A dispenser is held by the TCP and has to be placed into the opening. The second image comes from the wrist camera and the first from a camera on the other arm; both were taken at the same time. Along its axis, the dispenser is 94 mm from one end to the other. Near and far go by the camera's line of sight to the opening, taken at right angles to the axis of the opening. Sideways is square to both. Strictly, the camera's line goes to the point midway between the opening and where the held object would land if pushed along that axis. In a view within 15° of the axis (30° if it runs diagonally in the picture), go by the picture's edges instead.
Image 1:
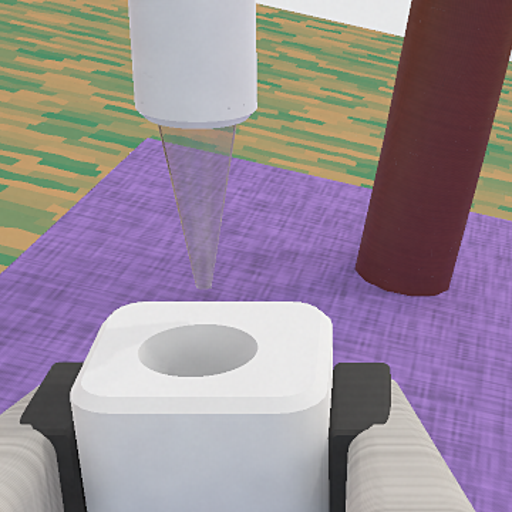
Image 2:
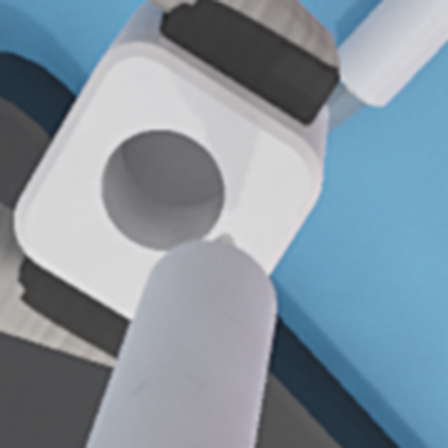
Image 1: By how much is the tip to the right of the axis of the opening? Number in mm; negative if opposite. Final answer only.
+1.2
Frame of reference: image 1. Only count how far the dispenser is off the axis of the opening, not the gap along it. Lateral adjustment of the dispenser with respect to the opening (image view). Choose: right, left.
Left
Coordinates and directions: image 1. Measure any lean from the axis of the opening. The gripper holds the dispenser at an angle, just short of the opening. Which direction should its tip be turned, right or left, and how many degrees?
Right, 2 degrees
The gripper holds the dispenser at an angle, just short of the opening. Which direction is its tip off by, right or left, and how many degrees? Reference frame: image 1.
Left, 2 degrees
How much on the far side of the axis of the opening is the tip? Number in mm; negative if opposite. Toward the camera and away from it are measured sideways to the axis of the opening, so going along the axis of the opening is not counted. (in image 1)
+8.3
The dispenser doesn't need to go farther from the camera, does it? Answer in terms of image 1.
No, it doesn't.
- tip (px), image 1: [203, 286]
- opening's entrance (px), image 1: [198, 349]
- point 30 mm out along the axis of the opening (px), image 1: [176, 86]
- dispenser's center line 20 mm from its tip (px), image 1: [197, 119]
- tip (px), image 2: [225, 240]
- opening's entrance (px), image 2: [163, 191]
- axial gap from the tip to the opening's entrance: 4.3 mm
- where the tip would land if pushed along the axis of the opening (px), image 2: [228, 230]
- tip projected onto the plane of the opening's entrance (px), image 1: [206, 319]
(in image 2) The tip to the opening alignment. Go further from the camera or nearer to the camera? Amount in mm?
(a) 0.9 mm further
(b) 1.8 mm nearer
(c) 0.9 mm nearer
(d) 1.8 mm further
b
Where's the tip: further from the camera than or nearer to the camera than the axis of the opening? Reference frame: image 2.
further
